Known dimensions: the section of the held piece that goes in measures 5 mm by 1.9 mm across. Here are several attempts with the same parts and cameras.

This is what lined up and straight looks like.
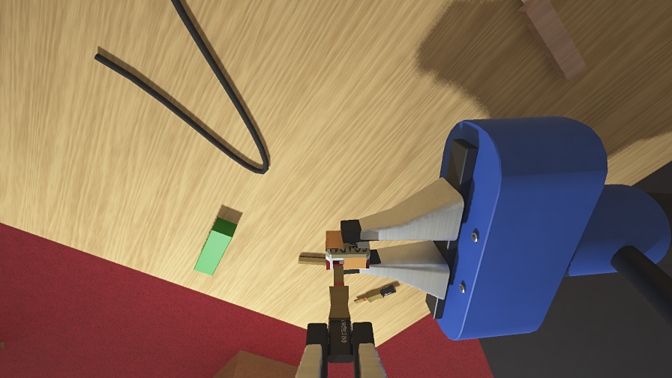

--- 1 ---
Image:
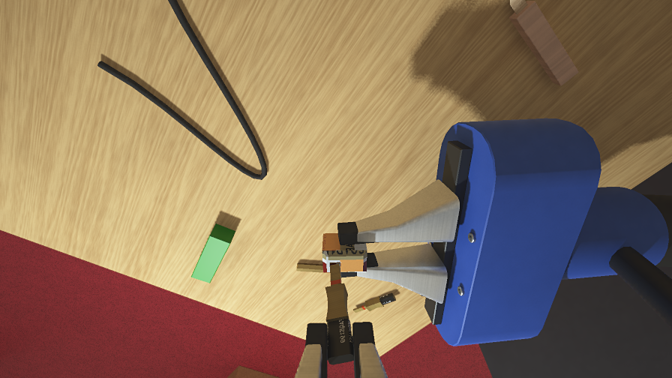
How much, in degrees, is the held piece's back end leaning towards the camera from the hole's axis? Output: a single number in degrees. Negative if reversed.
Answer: -5
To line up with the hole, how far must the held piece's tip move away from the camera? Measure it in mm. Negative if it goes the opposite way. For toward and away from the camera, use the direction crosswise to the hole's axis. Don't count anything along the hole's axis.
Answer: 1.8

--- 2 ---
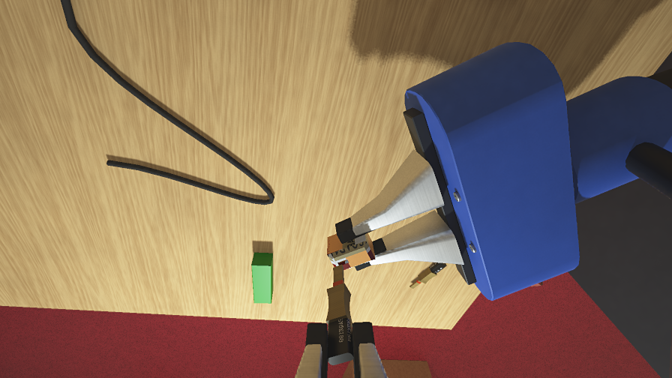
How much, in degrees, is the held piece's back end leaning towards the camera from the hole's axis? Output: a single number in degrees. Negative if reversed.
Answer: -1
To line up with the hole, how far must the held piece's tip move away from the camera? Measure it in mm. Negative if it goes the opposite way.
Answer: 6.5

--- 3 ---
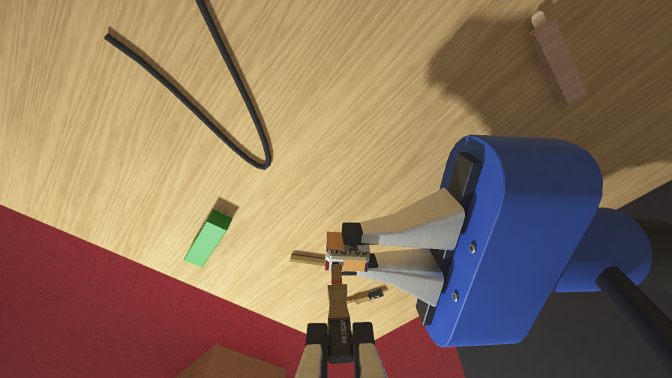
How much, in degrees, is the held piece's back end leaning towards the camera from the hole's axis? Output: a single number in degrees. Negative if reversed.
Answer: -3
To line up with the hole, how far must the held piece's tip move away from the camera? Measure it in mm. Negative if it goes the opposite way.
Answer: 3.6

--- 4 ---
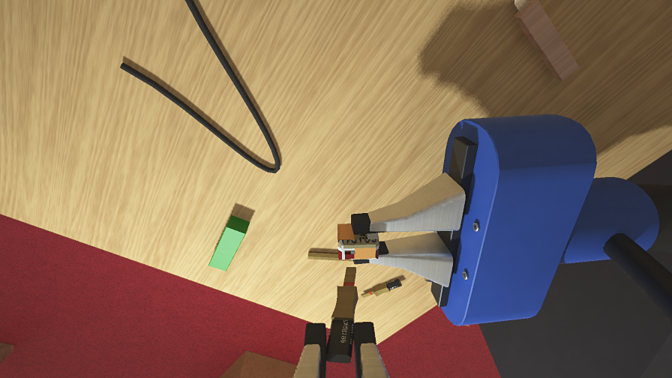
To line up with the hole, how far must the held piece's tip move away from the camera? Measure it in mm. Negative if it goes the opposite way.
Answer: 3.4

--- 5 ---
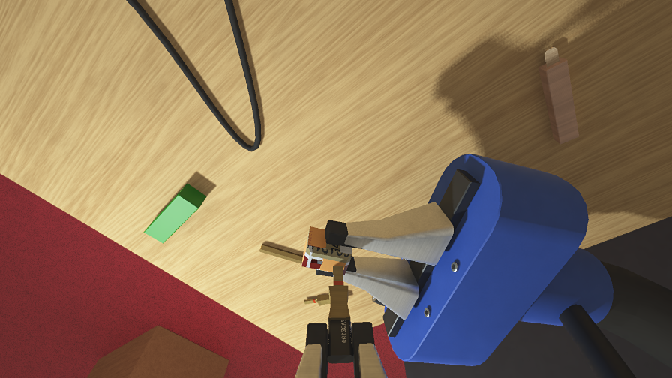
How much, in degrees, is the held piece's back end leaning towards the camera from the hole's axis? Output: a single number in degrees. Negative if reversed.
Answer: 0
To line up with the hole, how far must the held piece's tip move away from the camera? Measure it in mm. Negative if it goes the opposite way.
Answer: -3.4

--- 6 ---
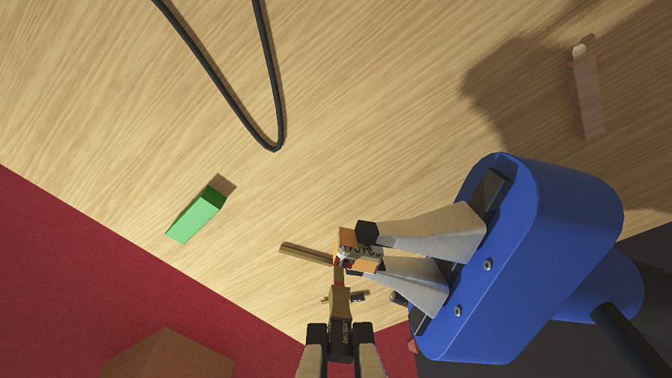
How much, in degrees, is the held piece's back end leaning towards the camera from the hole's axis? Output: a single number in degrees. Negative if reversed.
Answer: 0
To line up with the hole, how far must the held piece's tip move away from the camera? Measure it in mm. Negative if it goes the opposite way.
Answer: -3.8

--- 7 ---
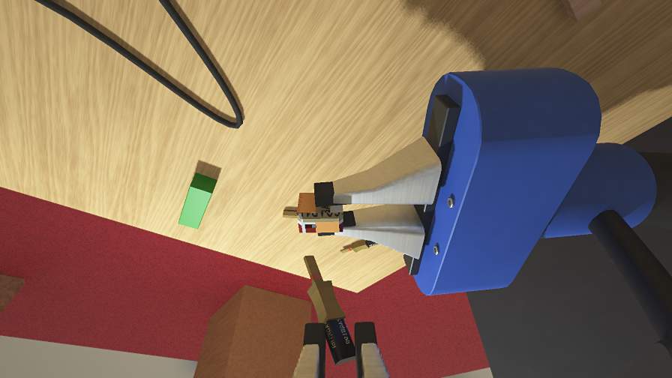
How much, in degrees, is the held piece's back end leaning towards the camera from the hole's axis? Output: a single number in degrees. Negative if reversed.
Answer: -5
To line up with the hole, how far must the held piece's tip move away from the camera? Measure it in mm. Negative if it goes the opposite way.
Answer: -5.3
